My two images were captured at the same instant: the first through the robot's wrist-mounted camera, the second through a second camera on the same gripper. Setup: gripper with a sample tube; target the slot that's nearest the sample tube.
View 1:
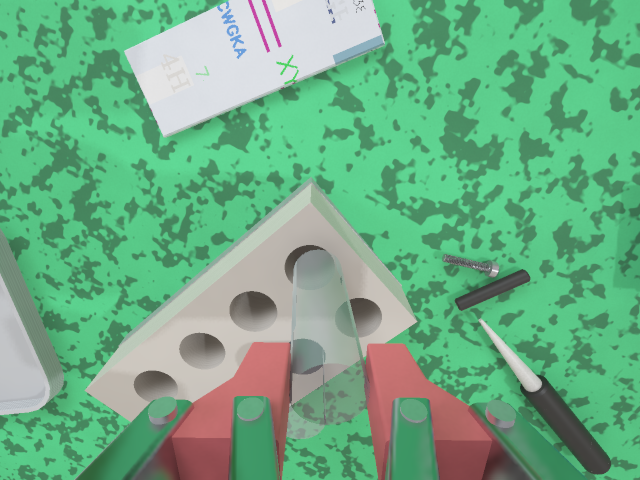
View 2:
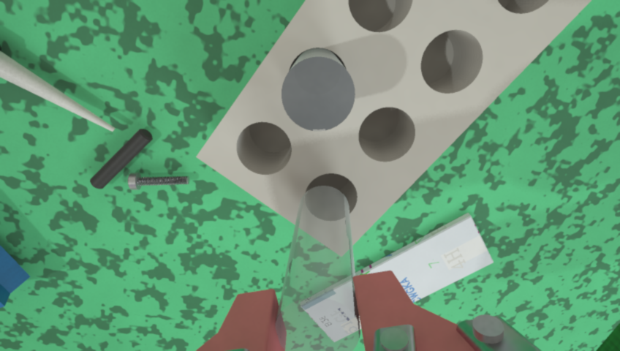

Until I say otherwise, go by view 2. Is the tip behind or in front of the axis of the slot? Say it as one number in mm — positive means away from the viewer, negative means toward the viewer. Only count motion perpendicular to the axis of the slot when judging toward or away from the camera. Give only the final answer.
1.6

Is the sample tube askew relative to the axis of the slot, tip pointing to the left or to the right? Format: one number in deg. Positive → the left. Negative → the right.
-2
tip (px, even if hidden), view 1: x=317, y=270
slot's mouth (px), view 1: x=309, y=268
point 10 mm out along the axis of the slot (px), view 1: x=309, y=280
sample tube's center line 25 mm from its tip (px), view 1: x=321, y=308
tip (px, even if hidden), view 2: x=323, y=207
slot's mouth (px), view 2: x=330, y=197
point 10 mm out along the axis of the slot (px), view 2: x=332, y=210
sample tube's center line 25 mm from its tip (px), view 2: x=321, y=245
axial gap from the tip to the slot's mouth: 4.4 mm
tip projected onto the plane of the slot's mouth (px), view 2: x=323, y=202
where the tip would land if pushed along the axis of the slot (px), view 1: x=317, y=265

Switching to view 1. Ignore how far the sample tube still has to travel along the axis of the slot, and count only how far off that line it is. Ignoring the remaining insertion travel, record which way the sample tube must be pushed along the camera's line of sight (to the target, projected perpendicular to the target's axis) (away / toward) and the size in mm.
Away, 1.3 mm

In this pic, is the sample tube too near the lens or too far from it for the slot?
Too near
